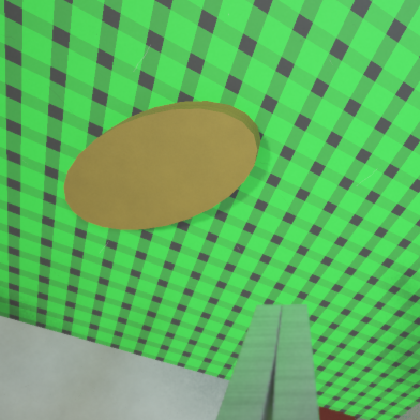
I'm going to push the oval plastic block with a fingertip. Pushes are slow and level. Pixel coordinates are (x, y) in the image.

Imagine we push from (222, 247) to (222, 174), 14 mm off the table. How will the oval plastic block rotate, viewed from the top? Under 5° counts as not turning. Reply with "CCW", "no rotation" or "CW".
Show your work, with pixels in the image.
In the image, it goes mostly up.
The center of mass is at (161, 171).
The push's line passes right of the center of mass.
Pushing up, right of the center of mass, turns it counterclockwise.
Answer: CCW
